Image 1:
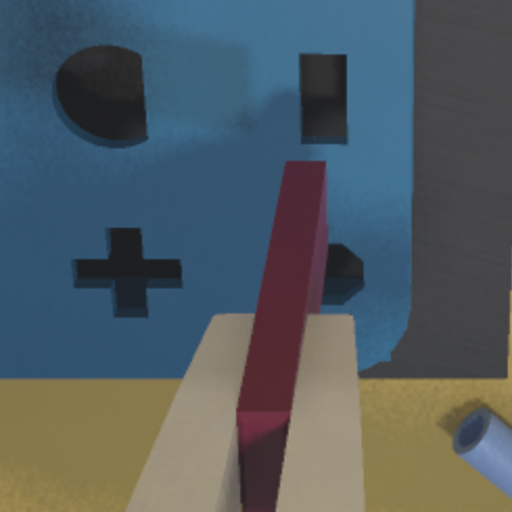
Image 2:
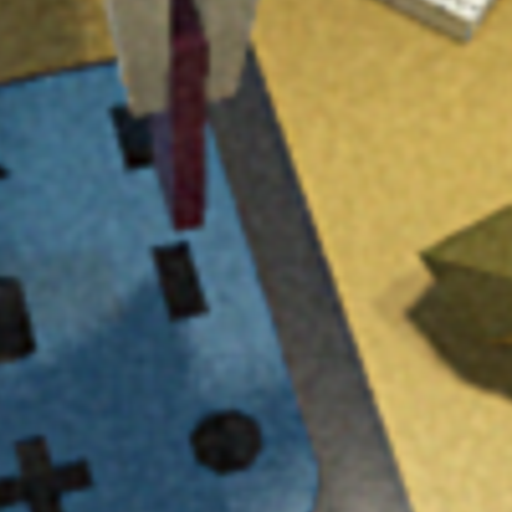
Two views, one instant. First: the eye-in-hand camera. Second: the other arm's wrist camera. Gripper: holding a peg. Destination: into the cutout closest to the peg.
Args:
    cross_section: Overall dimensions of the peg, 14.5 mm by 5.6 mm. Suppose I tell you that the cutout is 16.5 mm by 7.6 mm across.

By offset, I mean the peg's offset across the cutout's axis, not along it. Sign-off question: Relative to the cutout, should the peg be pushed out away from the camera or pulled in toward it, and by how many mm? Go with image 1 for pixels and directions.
In toward the camera, 0.6 mm
